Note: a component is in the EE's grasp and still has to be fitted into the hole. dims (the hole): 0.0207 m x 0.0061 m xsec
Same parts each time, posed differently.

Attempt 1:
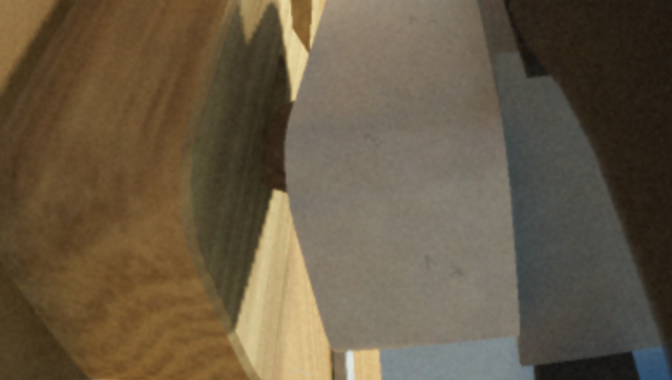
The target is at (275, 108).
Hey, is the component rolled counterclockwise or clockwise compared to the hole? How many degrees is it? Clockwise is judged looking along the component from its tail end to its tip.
12° clockwise
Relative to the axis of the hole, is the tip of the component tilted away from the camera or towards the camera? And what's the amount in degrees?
1° away
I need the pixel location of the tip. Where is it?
(271, 145)
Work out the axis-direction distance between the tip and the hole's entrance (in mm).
1

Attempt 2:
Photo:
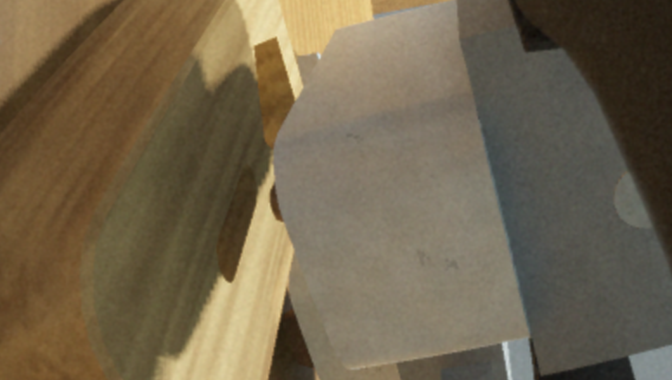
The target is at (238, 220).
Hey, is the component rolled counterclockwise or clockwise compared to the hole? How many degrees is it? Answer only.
8° clockwise
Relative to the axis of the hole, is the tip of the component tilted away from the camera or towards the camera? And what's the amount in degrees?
2° away
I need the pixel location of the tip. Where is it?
(284, 184)
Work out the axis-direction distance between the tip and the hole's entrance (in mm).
5

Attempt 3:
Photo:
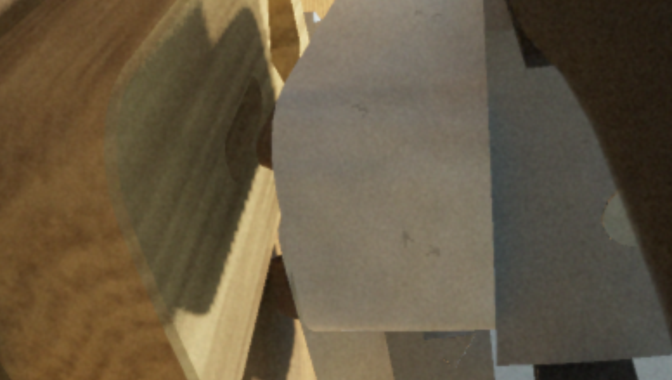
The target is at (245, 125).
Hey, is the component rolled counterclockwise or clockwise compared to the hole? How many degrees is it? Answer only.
4° clockwise
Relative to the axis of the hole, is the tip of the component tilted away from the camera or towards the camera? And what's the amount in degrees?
2° away
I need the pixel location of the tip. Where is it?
(272, 128)
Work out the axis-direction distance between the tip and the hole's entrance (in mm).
3

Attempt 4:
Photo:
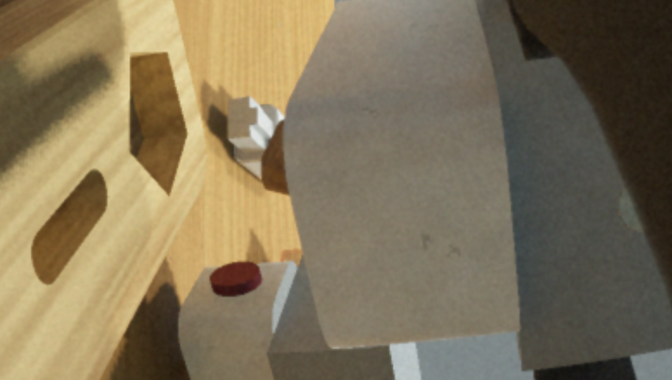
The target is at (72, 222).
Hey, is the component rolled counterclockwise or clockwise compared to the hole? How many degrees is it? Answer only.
1° clockwise
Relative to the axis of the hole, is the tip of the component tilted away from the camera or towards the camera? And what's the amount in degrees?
0°
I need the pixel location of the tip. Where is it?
(274, 153)
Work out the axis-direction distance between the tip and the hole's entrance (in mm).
21

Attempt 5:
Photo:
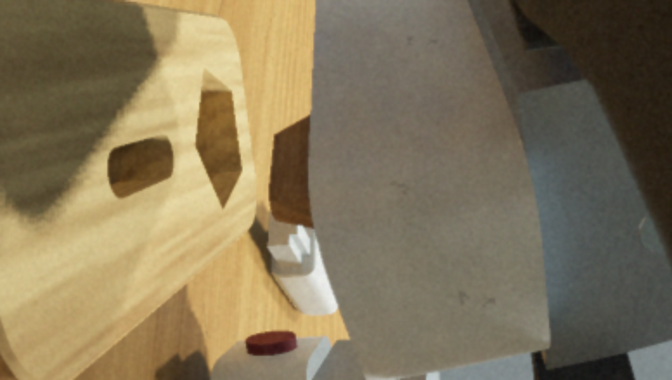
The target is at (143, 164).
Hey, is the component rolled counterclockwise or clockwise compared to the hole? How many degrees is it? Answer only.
29° counterclockwise
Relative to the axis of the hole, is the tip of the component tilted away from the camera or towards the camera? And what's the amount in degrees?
3° towards
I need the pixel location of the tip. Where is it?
(275, 175)
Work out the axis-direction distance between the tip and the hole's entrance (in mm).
16

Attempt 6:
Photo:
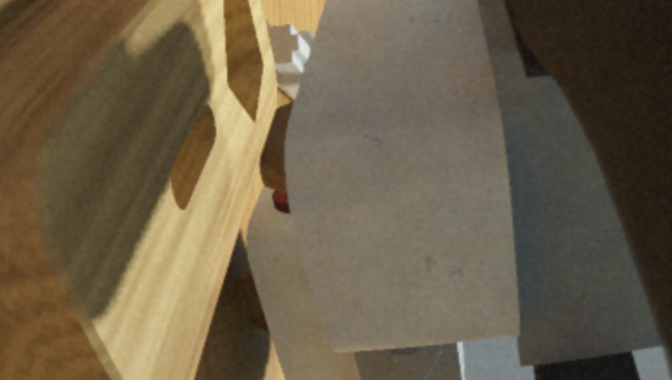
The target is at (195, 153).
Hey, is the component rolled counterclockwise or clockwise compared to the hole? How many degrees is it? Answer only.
0°
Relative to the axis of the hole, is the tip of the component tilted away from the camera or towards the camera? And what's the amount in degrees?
0°
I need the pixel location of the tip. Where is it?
(271, 145)
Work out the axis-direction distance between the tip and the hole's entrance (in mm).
11

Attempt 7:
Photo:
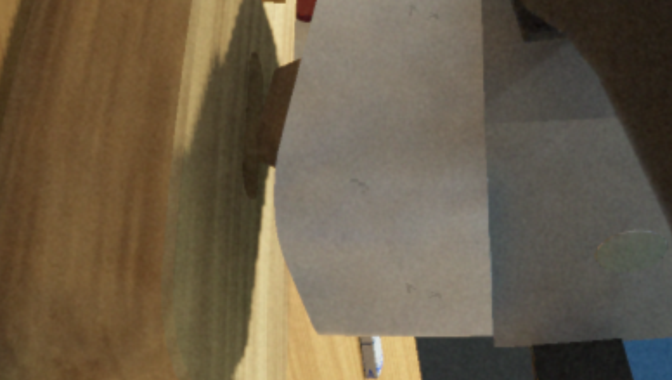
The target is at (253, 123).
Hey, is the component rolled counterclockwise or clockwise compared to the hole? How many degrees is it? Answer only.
17° clockwise
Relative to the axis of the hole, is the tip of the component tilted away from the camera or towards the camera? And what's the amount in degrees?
2° away
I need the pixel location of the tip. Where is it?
(269, 113)
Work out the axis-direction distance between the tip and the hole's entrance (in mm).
2

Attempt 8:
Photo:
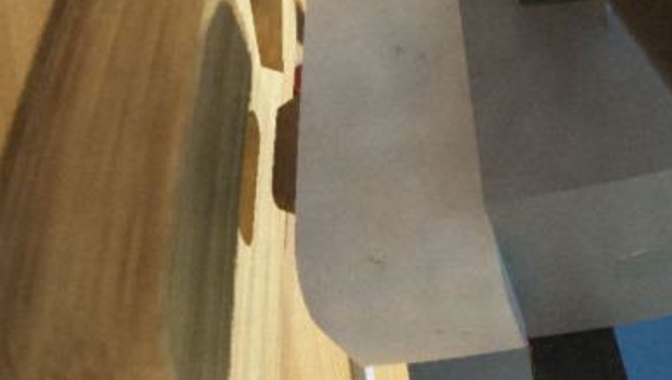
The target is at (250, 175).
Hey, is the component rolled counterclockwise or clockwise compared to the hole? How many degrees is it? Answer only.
1° counterclockwise
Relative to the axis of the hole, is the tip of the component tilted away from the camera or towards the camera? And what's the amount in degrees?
6° away
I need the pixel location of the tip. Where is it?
(279, 156)
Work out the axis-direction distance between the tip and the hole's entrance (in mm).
5
